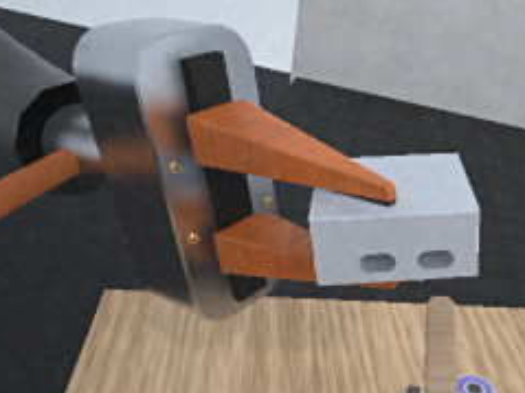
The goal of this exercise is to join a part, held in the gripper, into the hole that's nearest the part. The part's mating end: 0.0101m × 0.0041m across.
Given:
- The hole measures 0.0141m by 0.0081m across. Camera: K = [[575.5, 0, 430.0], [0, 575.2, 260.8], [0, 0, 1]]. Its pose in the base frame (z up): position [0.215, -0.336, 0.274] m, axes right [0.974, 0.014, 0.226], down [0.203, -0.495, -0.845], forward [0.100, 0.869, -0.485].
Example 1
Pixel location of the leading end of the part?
[440, 298]
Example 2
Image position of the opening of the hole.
[435, 259]
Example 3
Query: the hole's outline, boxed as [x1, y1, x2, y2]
[417, 250, 454, 269]
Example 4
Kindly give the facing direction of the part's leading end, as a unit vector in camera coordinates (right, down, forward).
[0.01, -0.52, 0.85]
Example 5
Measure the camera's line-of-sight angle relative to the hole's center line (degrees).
32
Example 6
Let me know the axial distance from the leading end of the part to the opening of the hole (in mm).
18.8
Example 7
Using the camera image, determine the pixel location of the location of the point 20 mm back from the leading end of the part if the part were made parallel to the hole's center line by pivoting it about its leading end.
[447, 333]
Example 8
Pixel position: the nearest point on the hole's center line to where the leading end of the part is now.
[441, 287]
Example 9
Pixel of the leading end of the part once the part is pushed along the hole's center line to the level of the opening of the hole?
[435, 270]
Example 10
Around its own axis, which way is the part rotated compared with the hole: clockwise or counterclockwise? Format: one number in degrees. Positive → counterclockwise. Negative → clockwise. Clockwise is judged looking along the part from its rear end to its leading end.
0
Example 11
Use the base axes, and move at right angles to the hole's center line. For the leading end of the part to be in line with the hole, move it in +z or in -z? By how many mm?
4.8 mm +z
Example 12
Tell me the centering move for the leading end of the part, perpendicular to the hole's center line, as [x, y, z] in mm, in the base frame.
[-0.8, -0.1, 4.8]
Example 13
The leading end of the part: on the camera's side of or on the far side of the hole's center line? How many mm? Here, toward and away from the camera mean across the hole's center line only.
4.7 mm to the far side
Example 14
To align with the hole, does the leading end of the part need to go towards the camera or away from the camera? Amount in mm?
4.7 mm towards
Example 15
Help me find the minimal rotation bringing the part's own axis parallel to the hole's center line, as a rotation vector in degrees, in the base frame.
[-2, 0, 6]
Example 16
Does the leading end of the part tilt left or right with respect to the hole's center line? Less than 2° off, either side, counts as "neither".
right
